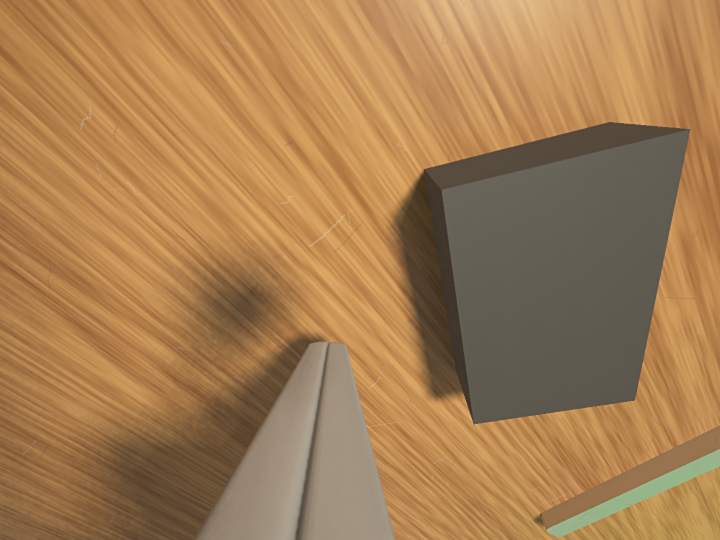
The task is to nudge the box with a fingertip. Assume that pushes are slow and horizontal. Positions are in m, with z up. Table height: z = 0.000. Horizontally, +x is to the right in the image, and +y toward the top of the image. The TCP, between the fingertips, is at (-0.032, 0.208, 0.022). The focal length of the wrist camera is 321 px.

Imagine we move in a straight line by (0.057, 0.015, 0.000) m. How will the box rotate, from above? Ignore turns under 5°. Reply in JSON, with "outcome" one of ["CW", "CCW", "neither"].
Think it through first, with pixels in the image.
The push goes from (328, 346) to (507, 311).
In the image, it goes mostly right.
The center of mass is at (534, 289). Projected to the push's height, it's at (547, 305).
The push's line passes through the center of mass.
Pushing right, through the center of mass, slides it with almost no turn.
Answer: {"outcome": "neither"}

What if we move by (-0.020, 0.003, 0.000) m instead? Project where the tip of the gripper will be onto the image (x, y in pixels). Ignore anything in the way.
(267, 338)
